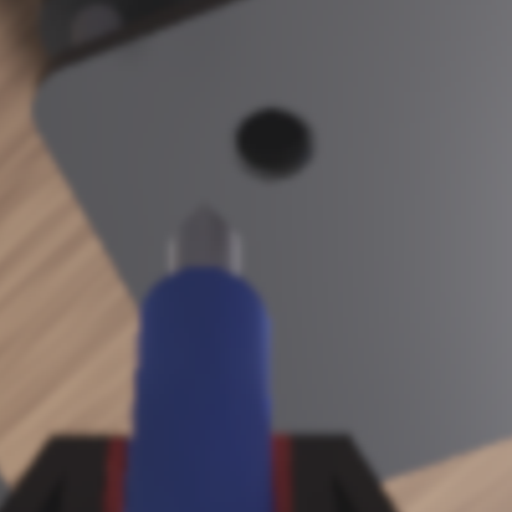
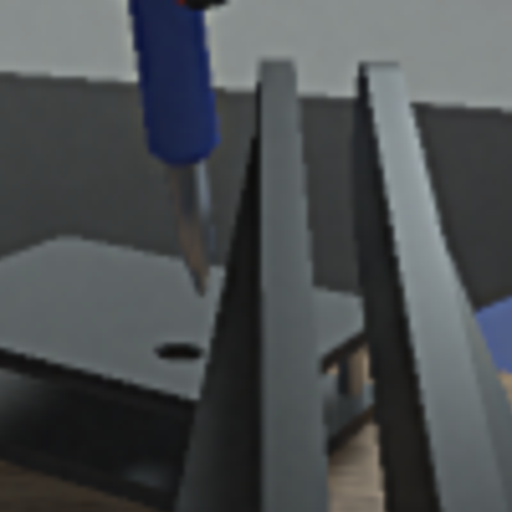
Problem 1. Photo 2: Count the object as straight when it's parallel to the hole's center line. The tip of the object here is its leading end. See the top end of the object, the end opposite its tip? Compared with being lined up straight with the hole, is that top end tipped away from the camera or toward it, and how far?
Toward the camera, 7 degrees.
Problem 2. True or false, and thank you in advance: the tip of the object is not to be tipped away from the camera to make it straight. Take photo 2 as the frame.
True
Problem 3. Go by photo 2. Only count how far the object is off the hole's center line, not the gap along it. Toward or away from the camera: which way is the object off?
Toward the camera
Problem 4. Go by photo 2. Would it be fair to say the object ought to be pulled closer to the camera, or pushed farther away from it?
pushed
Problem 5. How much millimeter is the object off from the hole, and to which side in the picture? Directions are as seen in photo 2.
3.2 mm to the right
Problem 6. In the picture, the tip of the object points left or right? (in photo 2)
right
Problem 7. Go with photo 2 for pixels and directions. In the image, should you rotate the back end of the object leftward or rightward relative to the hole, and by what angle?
Rightward, 8°
